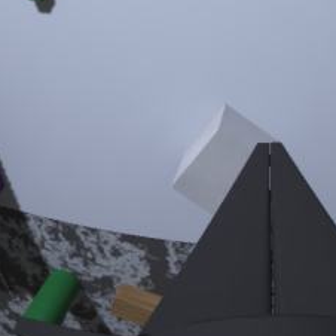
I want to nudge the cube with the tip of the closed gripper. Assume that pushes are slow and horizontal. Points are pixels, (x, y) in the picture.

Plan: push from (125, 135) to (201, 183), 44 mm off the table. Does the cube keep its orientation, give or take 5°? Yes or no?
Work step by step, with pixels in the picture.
In the picture, it goes mostly right.
The center of mass is at (230, 165). Projected to the push's height, it's at (228, 178).
The push's line passes below the center of mass.
Pushing right, below the center of mass, turns it counterclockwise.
Answer: No
